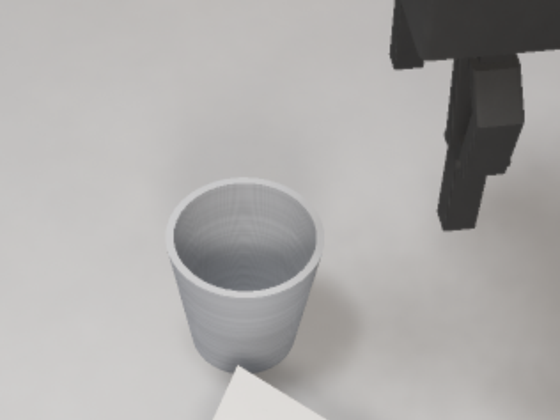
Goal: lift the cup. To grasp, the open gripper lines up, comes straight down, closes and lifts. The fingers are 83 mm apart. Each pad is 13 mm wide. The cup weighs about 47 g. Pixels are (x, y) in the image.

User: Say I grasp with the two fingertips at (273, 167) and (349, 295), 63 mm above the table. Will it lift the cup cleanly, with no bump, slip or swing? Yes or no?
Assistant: No
